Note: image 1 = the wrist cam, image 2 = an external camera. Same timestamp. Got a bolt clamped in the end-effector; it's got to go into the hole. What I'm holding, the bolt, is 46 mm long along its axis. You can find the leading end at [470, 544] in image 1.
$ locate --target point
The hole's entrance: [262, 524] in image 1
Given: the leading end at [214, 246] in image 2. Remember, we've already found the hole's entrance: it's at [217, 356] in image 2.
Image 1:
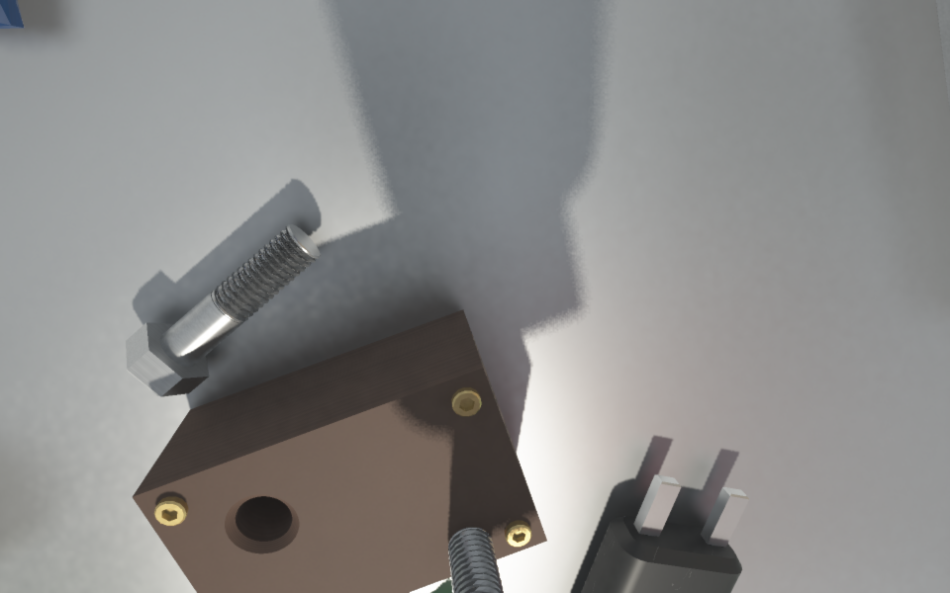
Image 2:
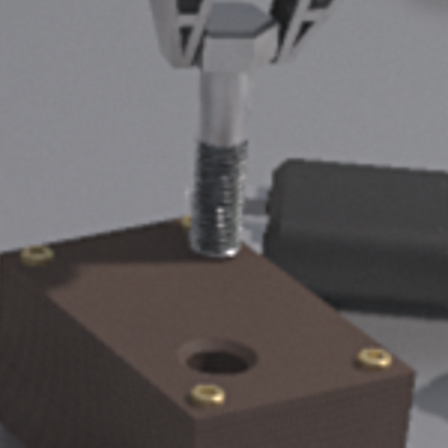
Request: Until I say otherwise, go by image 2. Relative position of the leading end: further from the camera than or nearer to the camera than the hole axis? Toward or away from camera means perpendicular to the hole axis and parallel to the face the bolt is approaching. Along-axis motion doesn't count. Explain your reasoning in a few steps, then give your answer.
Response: Image 2: leading end at [214, 246], hole at [217, 356]
Image 1: leading end at [470, 544], hole at [262, 524]
Let g be the gap along the axis, d the offset away from image 2's camera, and s the offset to the right in image 2
s ≈ -2.6 mm
In image 2 it looks 20.7 mm out along the axis: 0.89 g + 0.45 d = 20.7
In image 1 it looks 43.2 mm across the axis (right is positive): 1.0 d + 0.08 s = 43.2
Solving: g = 1.3 mm, d = 43.4 mm
Answer: Further
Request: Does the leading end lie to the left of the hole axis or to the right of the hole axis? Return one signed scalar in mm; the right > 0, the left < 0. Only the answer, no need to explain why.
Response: -2.6
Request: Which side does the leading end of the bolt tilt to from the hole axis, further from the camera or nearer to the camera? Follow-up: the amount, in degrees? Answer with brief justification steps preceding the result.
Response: If it were straight, the bolt would be seen about 65° from end-on
It's seen about 64° from end-on
Its tail end leans 65 - 64 = 1° nearer to the camera, so its leading end points further from the camera
Answer: 1° further
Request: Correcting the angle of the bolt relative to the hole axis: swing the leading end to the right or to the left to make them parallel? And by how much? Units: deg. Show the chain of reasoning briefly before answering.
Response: Leading end at [214, 246]
30 mm back along its center line: [224, 100]
If it were straight, that would be at [229, 98]
The difference has a component of 5.2 px to the left
At about 5.43 px/mm, that's 5.2 / 5.43 = 1.0 mm
Its tail end leans asin(1.0 / 30) = 2° that way, so its leading end points to the right
Answer: 2° left
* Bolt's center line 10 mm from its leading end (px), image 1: [475, 579]
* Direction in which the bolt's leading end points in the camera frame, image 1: [-0.12, -0.28, 0.95]
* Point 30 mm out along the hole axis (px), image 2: [233, 203]
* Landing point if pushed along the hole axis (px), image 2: [214, 252]
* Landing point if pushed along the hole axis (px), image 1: [469, 540]
